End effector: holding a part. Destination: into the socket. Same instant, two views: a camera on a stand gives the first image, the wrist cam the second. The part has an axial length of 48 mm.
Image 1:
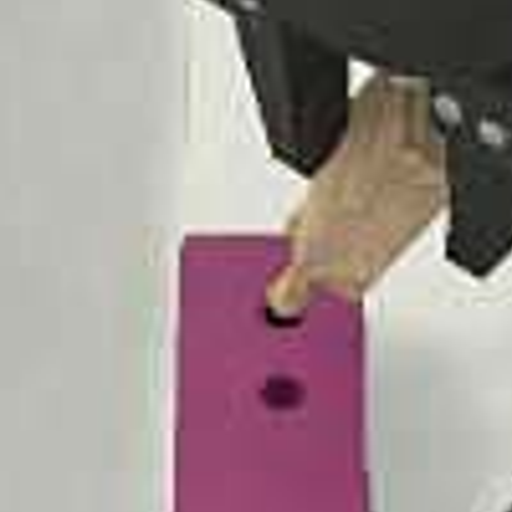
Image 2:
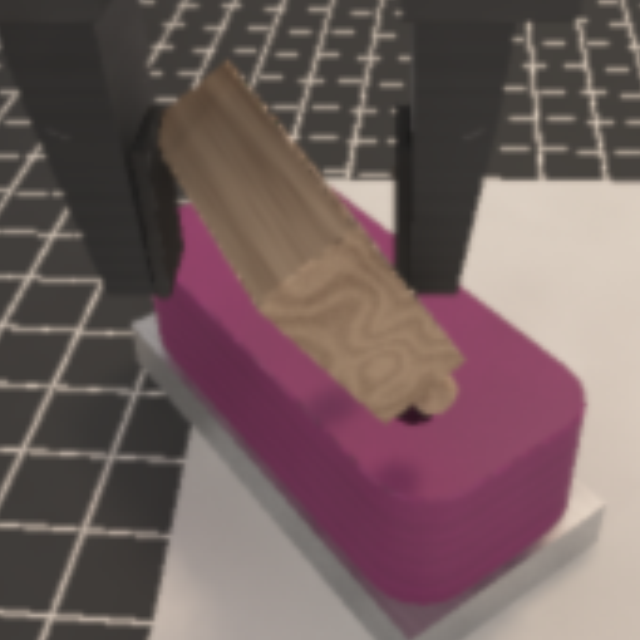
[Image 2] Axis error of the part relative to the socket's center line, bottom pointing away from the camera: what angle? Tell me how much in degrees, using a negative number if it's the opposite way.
22
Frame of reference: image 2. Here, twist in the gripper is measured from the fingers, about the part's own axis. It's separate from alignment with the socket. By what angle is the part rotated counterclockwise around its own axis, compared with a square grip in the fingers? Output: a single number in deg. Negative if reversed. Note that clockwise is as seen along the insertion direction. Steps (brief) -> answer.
Across its bottom, its midline runs from (390, 365) to (422, 339)
Square in the fingers, that would run from (387, 356) to (425, 348)
So it's rolled about 32° counterclockwise
Final answer: 32
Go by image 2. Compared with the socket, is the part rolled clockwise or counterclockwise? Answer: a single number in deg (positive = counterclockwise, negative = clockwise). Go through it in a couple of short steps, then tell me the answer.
Across its bottom, its midline runs from (390, 365) to (422, 339)
Matched to the socket, that would run from (392, 367) to (420, 337)
So it's rolled about 10° clockwise
Final answer: -10
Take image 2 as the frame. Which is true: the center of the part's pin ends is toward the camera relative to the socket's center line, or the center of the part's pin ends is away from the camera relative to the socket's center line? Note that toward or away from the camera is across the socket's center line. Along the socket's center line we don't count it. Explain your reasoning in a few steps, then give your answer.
Image 2: bottom at (406, 352), socket at (378, 373)
Image 1: bottom at (290, 268), socket at (283, 349)
Let g be the gap along the axis, d the offset away from image 2's camera, and s the offset to the right in image 2
s ≈ 4.2 mm
In image 2 it looks 3.0 mm out along the axis: 0.72 g + 0.69 d - 0.01 s = 3.0
In image 1 it looks 13.6 mm out along the axis: 0.63 g - 0.6 d + 0.5 s = 13.6
Solving: g = 11.3 mm, d = -7.3 mm
Final answer: toward
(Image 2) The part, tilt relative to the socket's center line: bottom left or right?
right
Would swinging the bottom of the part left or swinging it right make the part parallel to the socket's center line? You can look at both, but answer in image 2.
left
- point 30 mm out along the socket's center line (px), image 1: (280, 234)
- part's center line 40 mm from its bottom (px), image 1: (418, 127)
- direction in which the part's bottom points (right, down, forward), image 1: [-0.55, 0.58, 0.60]
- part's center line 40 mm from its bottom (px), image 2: (275, 210)
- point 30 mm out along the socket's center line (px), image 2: (380, 217)
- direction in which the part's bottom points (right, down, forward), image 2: [0.39, 0.48, 0.79]
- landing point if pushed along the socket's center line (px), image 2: (404, 407)
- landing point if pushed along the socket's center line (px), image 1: (291, 311)
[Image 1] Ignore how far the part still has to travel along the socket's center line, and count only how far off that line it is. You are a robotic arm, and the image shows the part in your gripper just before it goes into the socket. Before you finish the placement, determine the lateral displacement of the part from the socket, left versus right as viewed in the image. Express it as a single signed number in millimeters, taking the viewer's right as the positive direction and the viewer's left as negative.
+1.6 mm
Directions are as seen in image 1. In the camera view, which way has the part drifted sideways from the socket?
To the right
